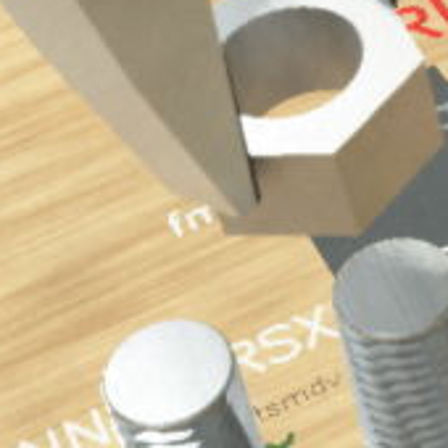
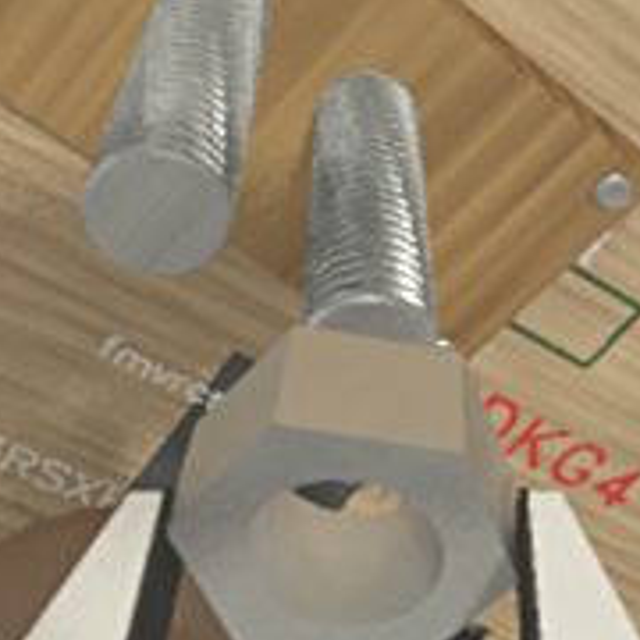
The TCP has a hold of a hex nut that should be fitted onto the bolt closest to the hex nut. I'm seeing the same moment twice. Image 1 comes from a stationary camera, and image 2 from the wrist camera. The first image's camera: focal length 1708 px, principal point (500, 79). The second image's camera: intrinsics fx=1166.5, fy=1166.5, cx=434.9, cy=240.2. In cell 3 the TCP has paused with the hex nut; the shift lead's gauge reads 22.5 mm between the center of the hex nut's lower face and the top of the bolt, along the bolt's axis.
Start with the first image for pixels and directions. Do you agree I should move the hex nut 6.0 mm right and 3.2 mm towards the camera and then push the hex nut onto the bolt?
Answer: No. Tilt the hex nut's rear end 4° right, pivoting on its leading end. Then make that move, and guide it straight on.
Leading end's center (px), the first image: (315, 145)
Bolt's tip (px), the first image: (396, 285)
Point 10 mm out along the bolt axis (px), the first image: (386, 229)
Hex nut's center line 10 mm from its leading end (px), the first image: (294, 84)
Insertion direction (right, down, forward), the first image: [0.08, 0.72, 0.69]
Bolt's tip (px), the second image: (369, 354)
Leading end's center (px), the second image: (356, 447)
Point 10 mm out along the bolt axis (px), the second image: (369, 413)
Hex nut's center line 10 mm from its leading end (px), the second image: (347, 525)
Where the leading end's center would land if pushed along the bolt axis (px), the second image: (357, 305)
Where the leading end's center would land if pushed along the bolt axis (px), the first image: (343, 275)
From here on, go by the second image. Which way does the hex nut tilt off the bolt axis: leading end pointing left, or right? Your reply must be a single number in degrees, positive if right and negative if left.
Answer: 4
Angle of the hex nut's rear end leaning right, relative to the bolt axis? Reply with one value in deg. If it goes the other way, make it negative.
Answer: -4
